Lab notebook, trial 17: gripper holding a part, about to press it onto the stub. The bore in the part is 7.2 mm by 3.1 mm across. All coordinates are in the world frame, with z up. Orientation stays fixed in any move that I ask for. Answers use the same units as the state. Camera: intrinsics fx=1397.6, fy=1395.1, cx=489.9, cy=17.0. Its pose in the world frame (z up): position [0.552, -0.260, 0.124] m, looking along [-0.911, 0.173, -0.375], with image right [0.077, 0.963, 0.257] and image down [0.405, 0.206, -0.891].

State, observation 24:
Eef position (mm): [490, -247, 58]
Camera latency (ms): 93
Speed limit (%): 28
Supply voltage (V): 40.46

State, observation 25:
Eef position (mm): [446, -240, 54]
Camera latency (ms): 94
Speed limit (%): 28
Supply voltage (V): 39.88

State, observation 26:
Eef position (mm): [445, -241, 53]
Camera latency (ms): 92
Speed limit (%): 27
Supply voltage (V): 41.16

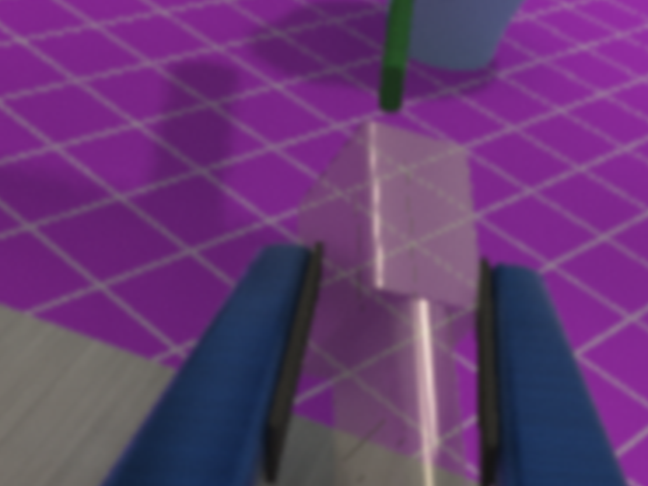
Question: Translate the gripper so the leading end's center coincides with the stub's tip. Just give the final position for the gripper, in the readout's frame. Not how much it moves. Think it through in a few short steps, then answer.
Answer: Now at [445, -241, 53]
Move by [-10, 0, 5]
x: 445 - 10 = 435
y: -241 + 0 = -241
z: 53 + 5 = 58
Answer: [435, -241, 58]
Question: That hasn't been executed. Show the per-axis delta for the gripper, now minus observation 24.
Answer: [-45, 6, -5]
